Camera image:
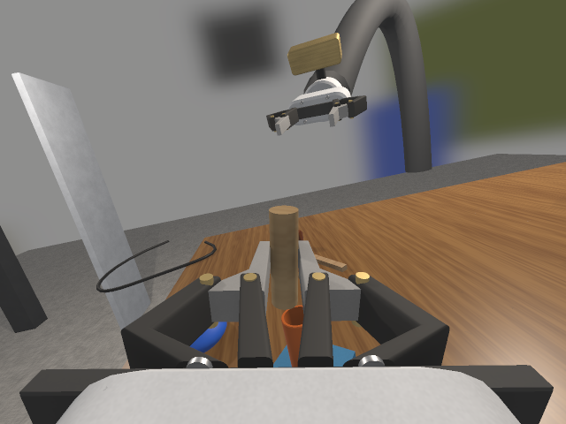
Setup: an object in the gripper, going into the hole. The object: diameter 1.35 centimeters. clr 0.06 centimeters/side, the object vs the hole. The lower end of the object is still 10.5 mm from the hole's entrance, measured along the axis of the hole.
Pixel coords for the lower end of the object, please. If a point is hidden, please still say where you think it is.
(284, 301)
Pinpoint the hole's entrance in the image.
(297, 315)
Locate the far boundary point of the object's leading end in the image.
(283, 293)
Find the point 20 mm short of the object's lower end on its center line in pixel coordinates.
(284, 266)
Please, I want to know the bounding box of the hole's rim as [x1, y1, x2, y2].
[283, 306, 311, 325]
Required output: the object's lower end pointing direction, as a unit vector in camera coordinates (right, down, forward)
[0.01, 0.95, 0.30]
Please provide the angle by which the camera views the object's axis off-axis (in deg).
53
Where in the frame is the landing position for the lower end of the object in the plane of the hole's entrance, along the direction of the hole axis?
(288, 318)
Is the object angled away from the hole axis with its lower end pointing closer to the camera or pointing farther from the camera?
Farther
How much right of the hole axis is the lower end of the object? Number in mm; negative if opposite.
-4.9
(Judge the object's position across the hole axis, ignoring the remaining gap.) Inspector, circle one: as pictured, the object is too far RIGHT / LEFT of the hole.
Left
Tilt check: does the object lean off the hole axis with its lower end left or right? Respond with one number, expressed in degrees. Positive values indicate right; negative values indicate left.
-10
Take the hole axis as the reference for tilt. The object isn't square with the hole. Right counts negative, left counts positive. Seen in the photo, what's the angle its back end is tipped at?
-10°
